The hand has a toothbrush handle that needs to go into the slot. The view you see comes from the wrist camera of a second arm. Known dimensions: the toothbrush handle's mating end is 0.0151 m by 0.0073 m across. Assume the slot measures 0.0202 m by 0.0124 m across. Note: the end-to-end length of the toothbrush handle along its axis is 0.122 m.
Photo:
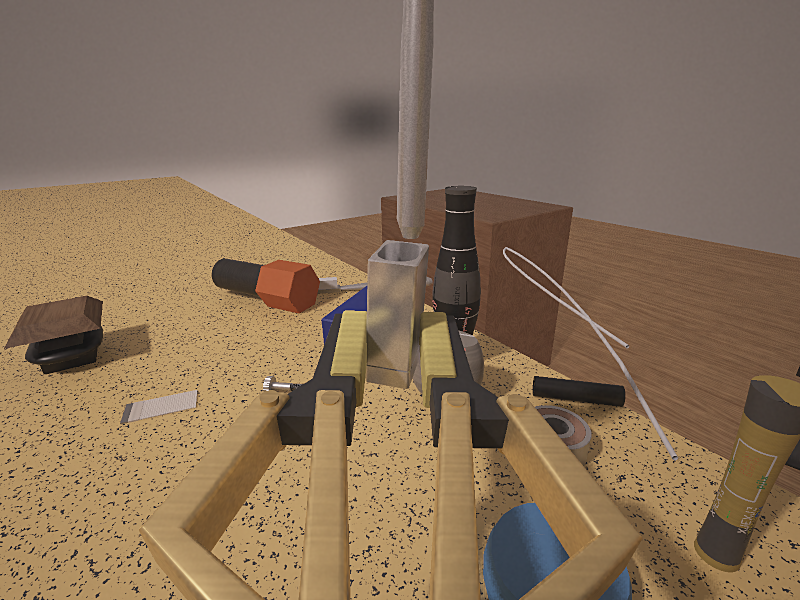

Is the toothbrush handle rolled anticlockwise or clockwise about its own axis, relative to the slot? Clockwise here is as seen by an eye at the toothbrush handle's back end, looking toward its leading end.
anticlockwise
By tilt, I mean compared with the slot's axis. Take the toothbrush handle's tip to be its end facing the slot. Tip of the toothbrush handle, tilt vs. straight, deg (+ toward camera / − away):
2°
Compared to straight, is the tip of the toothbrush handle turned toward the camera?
Yes
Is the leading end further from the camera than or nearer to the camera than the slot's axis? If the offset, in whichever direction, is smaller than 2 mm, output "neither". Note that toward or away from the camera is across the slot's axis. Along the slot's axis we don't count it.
nearer
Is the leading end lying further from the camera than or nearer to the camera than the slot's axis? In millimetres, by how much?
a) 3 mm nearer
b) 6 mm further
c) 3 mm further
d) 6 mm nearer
d
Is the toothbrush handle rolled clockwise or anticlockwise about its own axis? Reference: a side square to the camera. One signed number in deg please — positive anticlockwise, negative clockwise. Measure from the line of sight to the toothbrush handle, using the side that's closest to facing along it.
6
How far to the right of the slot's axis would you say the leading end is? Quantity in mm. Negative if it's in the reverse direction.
3
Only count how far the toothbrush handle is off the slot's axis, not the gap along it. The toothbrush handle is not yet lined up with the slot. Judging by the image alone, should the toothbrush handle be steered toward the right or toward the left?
Toward the left
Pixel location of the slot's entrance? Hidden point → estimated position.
(400, 251)
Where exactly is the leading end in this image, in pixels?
(409, 235)
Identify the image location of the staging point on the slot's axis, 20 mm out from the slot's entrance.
(403, 185)
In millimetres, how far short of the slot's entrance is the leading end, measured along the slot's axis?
7 mm
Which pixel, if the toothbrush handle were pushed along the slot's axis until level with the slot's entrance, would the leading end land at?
(408, 257)
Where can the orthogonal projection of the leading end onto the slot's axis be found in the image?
(401, 229)
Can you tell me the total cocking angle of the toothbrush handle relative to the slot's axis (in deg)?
2°
